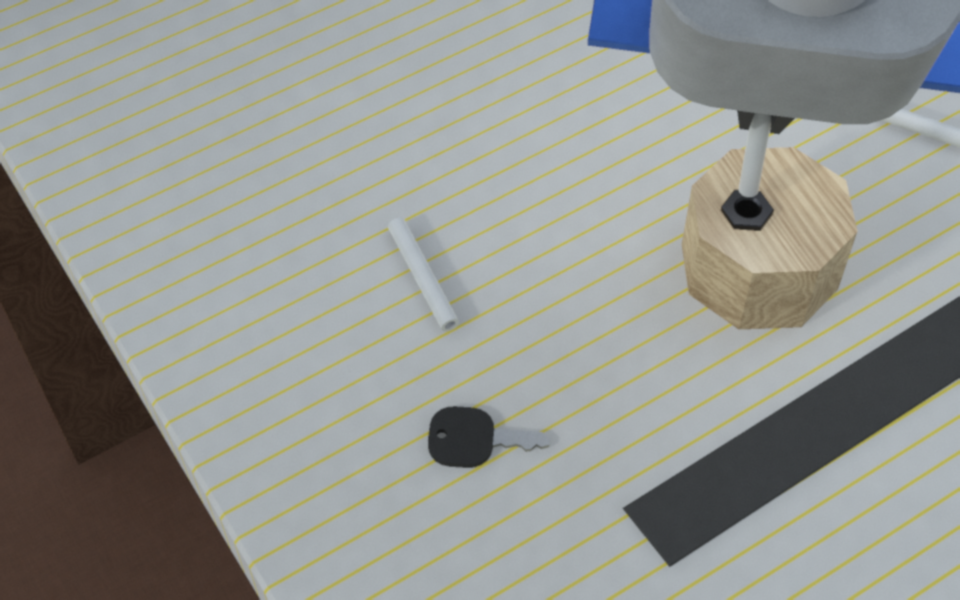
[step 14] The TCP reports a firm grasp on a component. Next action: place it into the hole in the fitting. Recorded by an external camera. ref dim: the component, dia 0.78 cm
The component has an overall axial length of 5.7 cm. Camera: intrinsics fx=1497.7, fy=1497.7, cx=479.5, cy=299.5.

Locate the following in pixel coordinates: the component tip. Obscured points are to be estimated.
[748, 189]
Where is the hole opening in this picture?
[748, 207]
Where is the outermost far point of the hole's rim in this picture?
[750, 198]
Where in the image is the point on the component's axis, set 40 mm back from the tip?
[761, 119]
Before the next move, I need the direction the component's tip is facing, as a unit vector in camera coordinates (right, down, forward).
[0.03, 0.60, 0.80]
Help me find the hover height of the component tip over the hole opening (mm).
5.6 mm
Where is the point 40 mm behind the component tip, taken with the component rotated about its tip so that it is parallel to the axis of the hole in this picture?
[763, 121]
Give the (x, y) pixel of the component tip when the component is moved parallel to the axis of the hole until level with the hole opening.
[746, 198]
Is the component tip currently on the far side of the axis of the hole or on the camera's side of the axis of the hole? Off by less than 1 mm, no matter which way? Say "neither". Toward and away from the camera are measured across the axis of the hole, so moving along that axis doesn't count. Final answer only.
far side
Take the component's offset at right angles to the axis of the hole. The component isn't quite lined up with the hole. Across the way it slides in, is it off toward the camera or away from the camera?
away
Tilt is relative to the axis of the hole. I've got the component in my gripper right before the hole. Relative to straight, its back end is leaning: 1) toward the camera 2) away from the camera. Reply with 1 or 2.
2
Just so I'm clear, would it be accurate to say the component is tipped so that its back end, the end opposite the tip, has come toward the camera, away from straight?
No
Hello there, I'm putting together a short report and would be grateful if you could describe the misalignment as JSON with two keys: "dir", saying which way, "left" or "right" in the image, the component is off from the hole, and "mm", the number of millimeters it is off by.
{"dir": "left", "mm": 1.3}
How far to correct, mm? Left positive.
-1.3 mm
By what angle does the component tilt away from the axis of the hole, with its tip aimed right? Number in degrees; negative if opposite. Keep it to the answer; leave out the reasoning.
2
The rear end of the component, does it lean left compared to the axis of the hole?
yes
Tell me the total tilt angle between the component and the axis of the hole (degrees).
2 degrees
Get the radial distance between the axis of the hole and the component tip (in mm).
4.4 mm
